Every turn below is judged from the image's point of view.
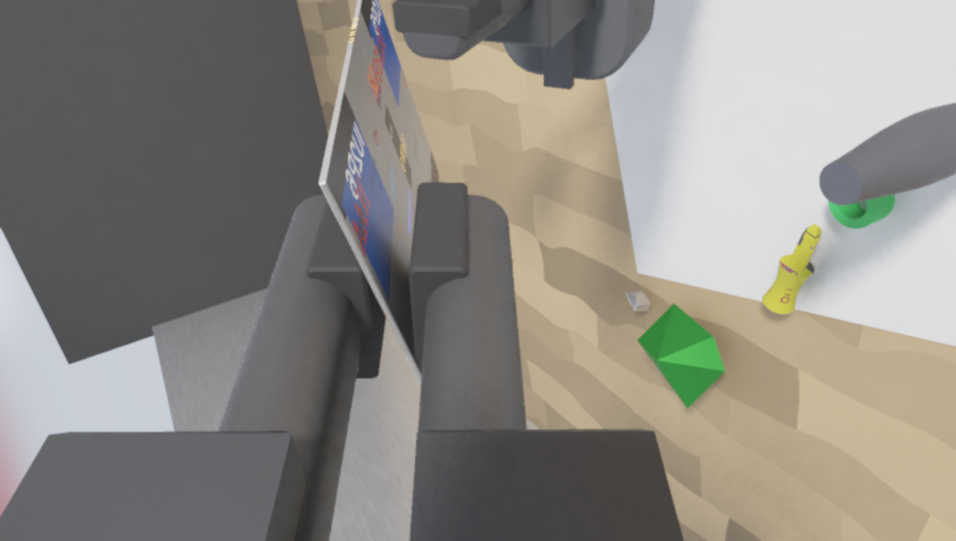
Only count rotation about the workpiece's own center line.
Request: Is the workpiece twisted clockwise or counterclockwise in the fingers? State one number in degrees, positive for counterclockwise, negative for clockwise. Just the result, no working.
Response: 15

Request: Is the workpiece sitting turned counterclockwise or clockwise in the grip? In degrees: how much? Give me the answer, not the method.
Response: Counterclockwise, 15°
